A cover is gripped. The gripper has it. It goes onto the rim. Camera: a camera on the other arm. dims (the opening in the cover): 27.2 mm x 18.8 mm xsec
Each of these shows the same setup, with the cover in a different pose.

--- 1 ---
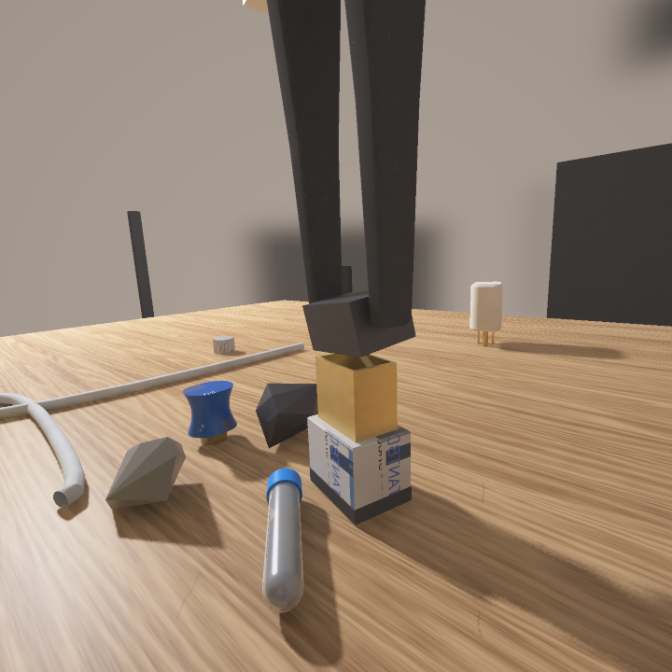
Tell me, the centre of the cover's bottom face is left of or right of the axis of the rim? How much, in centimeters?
right, 0.28 cm
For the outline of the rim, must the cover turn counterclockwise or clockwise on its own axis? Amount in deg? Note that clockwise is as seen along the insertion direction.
clockwise, 1 deg
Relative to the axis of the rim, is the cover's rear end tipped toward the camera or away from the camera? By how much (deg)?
away, 1 deg
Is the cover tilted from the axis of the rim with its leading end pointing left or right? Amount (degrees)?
right, 11 deg
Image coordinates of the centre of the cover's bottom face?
[361, 344]
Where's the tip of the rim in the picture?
[354, 359]

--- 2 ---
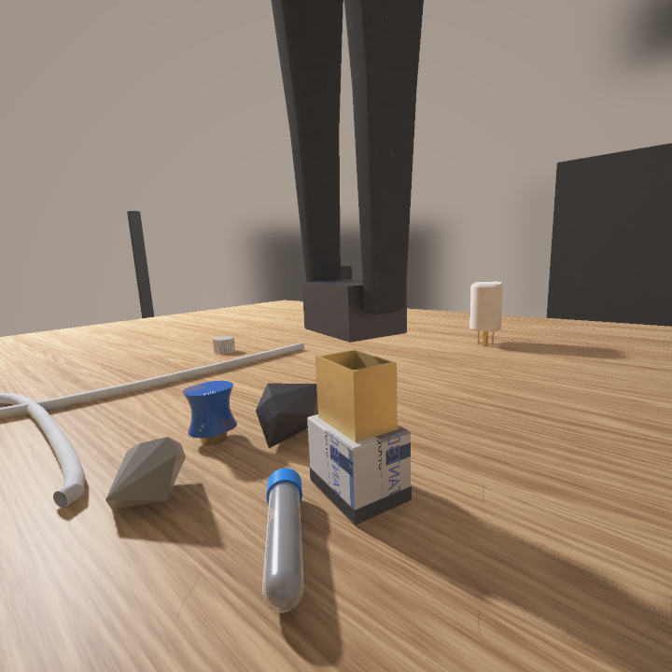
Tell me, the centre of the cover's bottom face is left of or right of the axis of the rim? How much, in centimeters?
0.00 cm
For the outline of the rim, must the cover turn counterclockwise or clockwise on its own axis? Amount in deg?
0 deg
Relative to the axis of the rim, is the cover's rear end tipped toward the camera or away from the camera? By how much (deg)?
0 deg
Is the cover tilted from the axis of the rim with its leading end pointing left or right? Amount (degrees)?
0 deg
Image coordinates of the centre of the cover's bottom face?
[353, 331]
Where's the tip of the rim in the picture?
[354, 359]

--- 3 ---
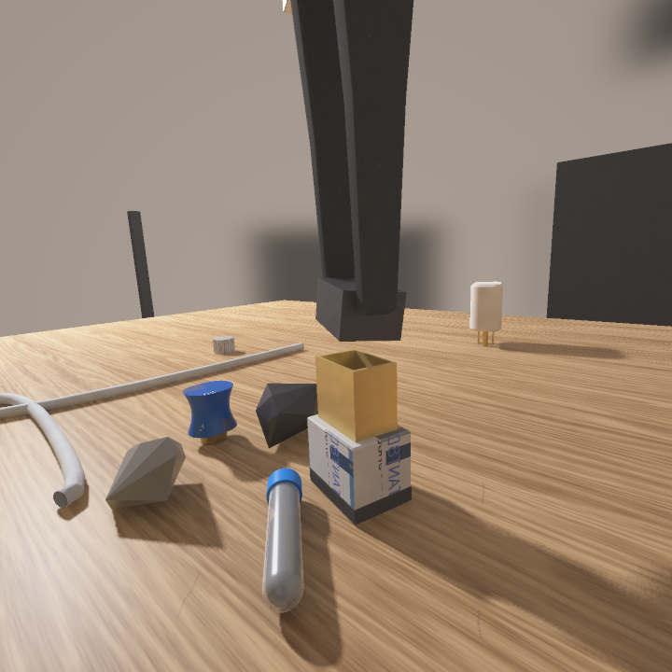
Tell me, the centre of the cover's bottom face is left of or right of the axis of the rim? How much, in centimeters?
right, 0.07 cm
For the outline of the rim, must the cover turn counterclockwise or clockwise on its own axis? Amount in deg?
counterclockwise, 13 deg
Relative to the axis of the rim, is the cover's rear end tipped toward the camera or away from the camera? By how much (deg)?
toward, 4 deg
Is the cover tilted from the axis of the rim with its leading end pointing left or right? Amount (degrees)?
left, 7 deg
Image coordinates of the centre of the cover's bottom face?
[355, 329]
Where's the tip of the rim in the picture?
[354, 359]

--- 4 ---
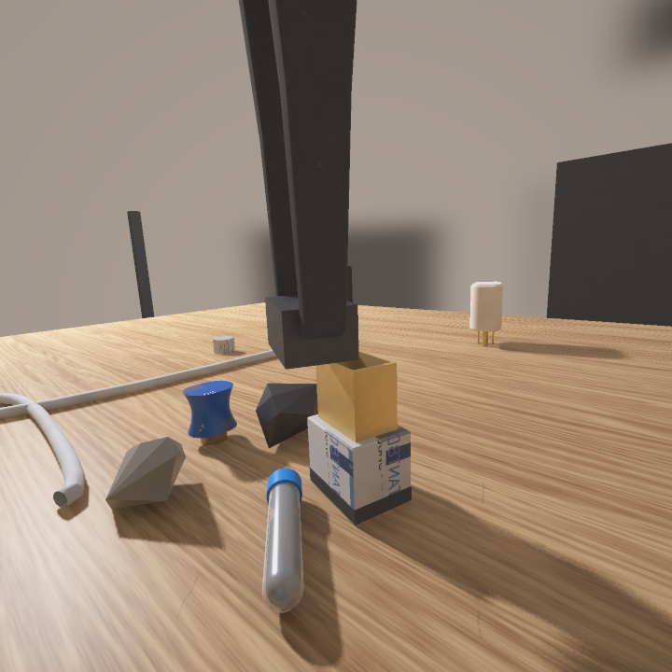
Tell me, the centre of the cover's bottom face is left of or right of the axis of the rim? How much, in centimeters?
left, 1.44 cm
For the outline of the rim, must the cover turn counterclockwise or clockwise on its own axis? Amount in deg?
counterclockwise, 12 deg
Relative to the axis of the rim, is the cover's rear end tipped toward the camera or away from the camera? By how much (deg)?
toward, 2 deg
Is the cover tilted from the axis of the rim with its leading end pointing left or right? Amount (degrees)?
0 deg
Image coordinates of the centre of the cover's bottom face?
[309, 351]
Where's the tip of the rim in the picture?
[354, 359]

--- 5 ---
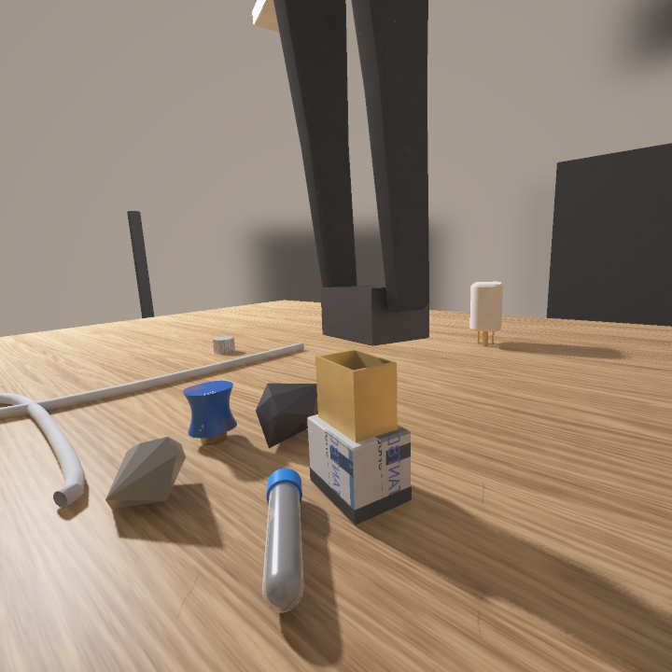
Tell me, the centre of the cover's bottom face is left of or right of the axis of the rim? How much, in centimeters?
right, 0.66 cm
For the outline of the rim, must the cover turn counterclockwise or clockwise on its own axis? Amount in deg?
0 deg
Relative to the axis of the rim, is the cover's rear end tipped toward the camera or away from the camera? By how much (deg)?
away, 3 deg
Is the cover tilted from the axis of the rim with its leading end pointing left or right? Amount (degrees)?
0 deg
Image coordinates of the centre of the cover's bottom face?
[372, 336]
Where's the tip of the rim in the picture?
[354, 359]

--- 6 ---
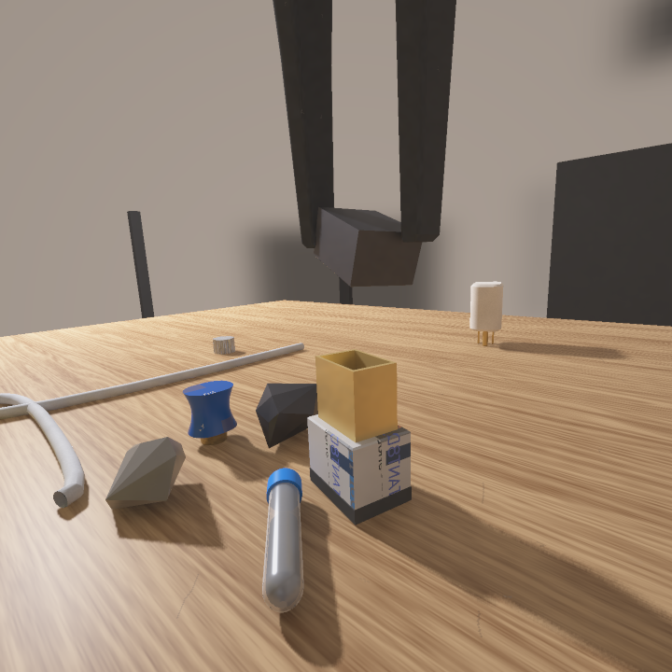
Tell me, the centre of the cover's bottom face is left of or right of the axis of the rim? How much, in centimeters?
right, 0.30 cm
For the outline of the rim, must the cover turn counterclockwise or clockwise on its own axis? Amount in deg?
counterclockwise, 6 deg
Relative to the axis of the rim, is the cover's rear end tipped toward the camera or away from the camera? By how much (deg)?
toward, 16 deg
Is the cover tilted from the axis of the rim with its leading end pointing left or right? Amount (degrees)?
left, 10 deg
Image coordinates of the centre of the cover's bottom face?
[360, 269]
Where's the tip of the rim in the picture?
[354, 359]

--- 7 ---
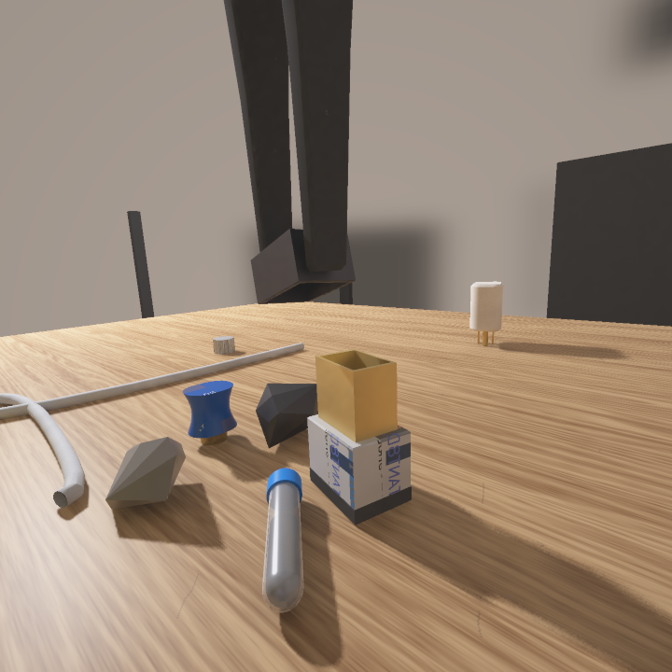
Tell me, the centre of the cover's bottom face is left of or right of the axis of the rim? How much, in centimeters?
left, 1.58 cm
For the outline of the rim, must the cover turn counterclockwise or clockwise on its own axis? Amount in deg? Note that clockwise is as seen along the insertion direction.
clockwise, 6 deg
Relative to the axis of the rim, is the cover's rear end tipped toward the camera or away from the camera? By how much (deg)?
away, 16 deg
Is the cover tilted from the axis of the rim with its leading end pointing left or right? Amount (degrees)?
right, 7 deg
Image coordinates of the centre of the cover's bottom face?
[304, 293]
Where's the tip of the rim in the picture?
[354, 359]

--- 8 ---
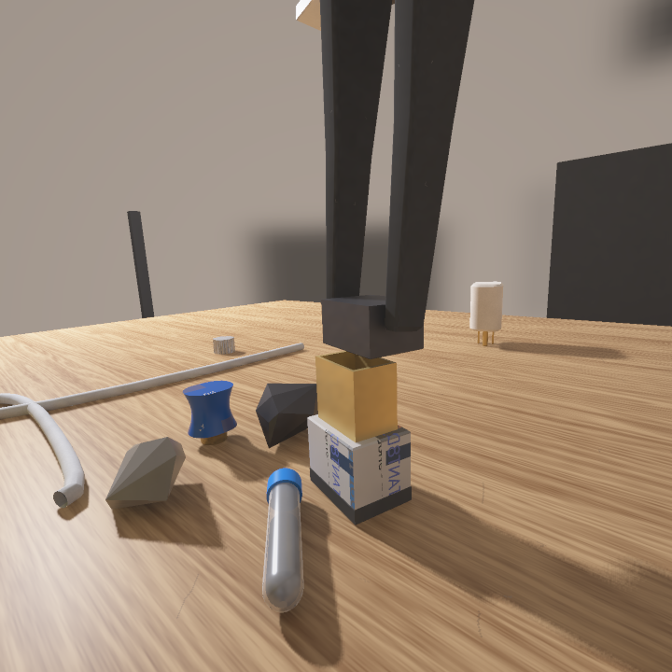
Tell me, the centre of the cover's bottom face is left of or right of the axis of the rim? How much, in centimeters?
right, 0.59 cm
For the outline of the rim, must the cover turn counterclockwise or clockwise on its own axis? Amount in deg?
0 deg
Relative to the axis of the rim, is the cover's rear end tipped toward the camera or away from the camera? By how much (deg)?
0 deg
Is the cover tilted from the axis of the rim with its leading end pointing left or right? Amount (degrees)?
0 deg
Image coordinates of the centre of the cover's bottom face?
[370, 346]
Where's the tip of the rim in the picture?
[354, 359]
